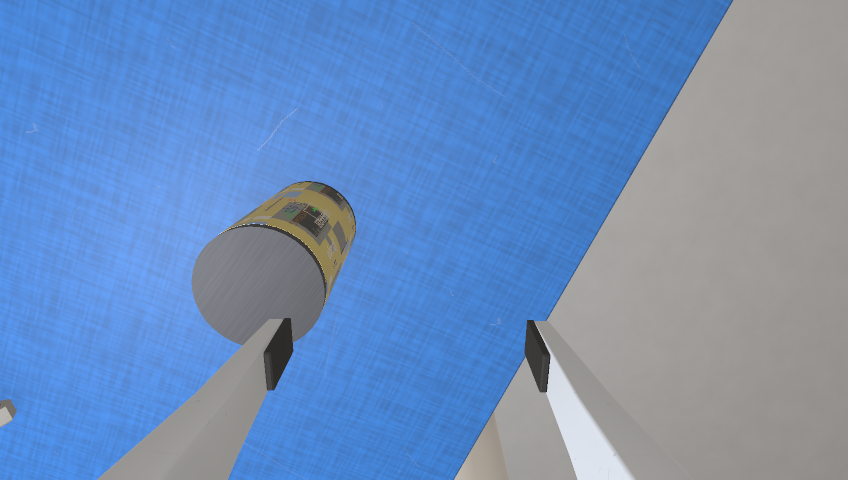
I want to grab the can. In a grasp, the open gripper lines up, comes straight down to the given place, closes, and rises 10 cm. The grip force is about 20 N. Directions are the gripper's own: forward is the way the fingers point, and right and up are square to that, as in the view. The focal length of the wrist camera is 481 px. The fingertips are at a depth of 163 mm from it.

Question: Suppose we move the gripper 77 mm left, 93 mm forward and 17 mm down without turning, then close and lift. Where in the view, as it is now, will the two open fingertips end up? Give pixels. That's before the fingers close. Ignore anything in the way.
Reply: (194, 277) and (343, 278)

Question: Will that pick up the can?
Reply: Yes.

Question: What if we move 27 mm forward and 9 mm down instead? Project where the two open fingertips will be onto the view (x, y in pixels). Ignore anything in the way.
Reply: (311, 322) and (509, 323)

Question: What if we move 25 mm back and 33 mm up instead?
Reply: (259, 267) and (553, 270)

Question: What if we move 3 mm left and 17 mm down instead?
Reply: (287, 377) and (513, 379)

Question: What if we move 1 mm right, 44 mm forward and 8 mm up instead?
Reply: (321, 267) and (508, 269)
